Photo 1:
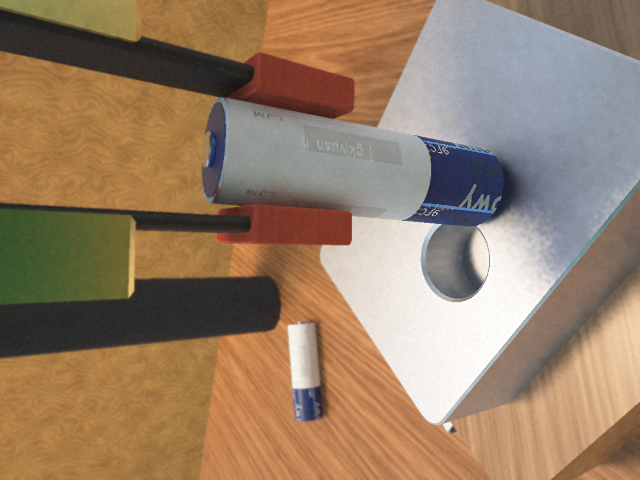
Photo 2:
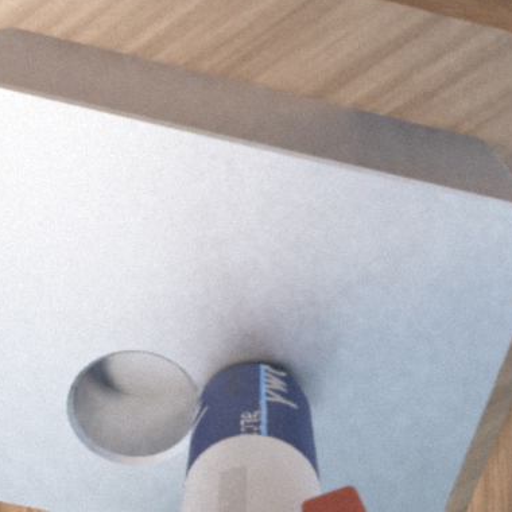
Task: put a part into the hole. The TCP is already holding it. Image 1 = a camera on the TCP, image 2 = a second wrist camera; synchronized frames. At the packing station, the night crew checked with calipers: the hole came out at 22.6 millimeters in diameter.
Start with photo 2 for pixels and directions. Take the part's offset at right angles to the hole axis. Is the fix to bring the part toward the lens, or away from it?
Away from the lens, 1.5 mm.

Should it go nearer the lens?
No

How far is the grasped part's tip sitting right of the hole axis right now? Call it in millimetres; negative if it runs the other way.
21.2

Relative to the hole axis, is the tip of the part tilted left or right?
Right

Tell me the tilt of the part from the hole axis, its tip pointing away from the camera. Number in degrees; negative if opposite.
7.7

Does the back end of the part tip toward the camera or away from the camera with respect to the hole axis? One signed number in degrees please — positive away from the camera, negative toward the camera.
-7.7
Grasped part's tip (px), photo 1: (473, 187)
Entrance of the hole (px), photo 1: (452, 259)
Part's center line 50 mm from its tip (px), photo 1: (303, 163)
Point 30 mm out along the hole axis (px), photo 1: (372, 259)
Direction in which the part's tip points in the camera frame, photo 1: [0.89, 0.06, 0.45]
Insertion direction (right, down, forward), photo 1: [0.82, 0.03, 0.57]
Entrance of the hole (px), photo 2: (134, 409)
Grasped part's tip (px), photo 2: (252, 417)
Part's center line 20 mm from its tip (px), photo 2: (252, 484)
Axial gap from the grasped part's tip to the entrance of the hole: 2.4 mm
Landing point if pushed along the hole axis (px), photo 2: (252, 409)
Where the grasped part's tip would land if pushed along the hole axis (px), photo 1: (478, 188)

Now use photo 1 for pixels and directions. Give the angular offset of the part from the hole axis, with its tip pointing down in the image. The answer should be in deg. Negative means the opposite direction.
1.3

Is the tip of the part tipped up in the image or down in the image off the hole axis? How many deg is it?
Down, 1.3°
